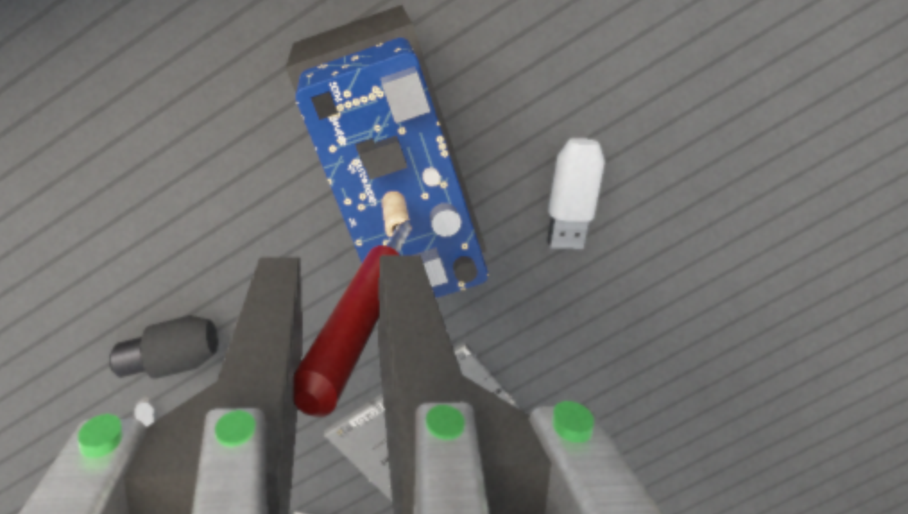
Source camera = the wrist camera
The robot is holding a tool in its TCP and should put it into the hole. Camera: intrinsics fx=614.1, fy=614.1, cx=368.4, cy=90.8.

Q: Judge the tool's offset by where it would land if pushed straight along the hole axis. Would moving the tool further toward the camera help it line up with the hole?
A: No

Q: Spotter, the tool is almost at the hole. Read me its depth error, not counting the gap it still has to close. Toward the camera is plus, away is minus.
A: +2.2 mm

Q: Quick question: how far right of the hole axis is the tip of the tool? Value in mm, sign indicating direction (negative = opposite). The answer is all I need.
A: 2.6

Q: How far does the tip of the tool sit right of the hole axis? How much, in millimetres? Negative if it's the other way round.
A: 2.6

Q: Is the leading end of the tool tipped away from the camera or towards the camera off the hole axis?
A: away
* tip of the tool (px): (407, 220)
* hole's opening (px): (398, 229)
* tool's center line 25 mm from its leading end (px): (379, 272)
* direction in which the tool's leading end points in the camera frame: [0.29, -0.22, 0.93]
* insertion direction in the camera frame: [-0.05, -0.30, 0.95]
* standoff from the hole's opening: 0.2 mm
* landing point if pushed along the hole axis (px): (407, 219)
